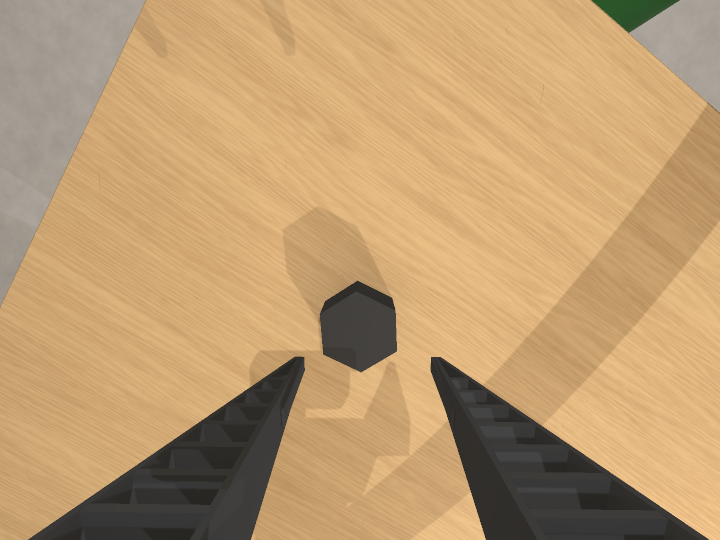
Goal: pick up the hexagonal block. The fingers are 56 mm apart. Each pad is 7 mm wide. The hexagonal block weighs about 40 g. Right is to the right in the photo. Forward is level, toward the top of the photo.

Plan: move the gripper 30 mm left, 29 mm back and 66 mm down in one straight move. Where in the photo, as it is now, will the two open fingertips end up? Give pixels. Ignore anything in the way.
(279, 355) and (363, 355)

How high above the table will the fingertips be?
9 mm

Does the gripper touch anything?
Yes
